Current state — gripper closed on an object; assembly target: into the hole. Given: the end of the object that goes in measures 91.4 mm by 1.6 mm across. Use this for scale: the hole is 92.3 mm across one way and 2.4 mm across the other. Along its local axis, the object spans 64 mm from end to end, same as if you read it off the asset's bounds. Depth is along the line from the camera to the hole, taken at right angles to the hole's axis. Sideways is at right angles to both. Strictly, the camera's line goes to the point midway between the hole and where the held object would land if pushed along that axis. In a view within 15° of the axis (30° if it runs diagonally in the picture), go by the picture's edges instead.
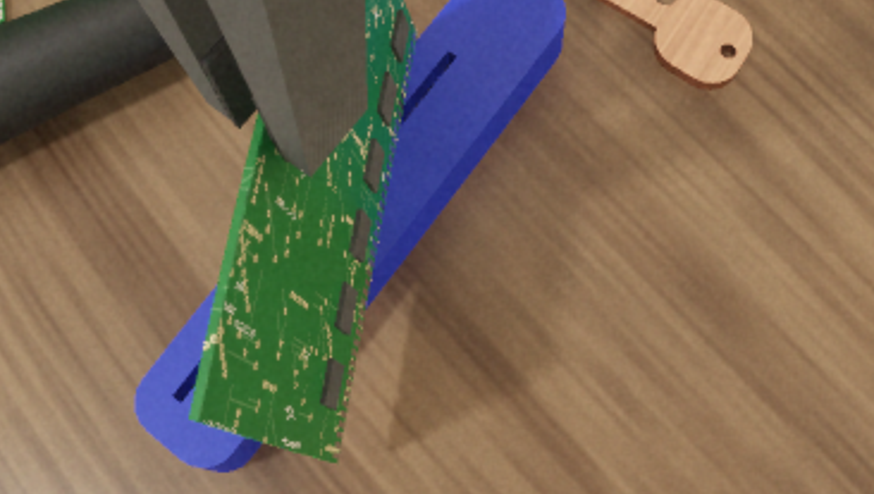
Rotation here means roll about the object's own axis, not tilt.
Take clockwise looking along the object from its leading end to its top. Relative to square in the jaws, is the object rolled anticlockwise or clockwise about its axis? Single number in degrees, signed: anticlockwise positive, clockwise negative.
-27

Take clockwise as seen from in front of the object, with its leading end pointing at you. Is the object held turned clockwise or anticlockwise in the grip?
clockwise

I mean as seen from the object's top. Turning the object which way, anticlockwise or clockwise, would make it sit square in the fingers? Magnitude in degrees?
27° clockwise

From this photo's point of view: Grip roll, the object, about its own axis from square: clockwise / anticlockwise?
anticlockwise
